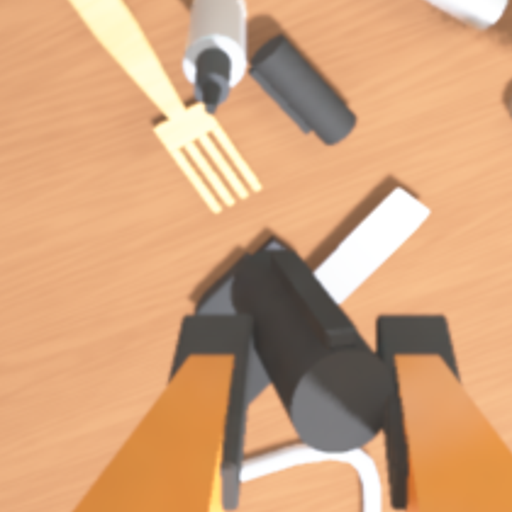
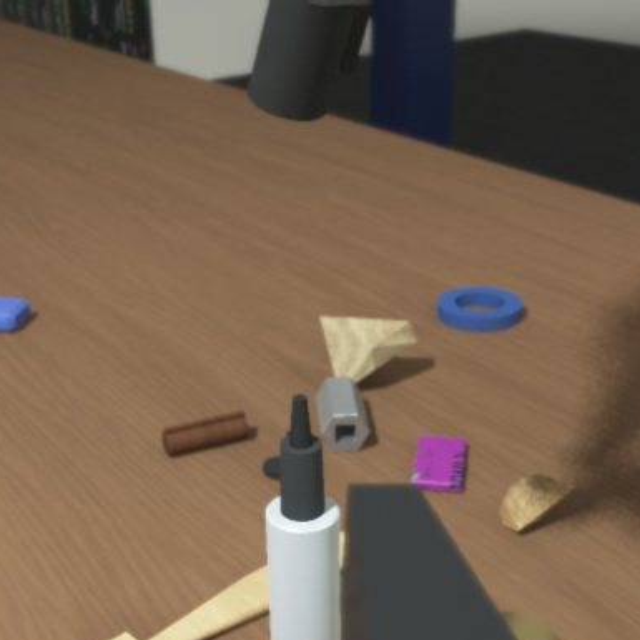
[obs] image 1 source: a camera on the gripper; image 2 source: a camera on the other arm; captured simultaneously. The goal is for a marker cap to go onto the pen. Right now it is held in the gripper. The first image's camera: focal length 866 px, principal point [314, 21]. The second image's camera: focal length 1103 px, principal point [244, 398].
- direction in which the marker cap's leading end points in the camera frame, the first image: [-0.30, -0.10, 0.95]
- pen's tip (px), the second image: [299, 397]
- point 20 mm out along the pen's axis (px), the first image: [206, 150]
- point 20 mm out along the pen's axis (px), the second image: [297, 307]
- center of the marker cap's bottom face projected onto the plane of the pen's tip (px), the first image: [262, 121]
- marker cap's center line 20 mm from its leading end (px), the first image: [304, 340]
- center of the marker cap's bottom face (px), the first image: [270, 288]

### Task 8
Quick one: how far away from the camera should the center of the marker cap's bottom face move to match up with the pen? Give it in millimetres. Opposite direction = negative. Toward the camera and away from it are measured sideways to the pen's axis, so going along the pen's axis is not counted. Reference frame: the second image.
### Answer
12.8

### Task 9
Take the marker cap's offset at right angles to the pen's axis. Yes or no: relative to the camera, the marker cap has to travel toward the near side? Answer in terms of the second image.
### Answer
No
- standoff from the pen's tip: 63.0 mm
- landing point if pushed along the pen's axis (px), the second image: [295, 427]

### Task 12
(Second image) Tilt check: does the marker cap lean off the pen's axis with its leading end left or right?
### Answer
left
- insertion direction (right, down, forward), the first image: [-0.08, -0.34, 0.94]
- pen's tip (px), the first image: [210, 109]

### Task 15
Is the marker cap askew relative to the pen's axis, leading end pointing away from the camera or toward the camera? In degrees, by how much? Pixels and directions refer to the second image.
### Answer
11° away
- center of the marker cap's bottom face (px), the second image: [286, 103]
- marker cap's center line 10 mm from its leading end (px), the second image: [301, 46]

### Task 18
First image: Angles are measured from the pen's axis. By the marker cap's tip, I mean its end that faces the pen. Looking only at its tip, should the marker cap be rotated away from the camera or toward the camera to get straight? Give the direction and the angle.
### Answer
Toward the camera, 14°
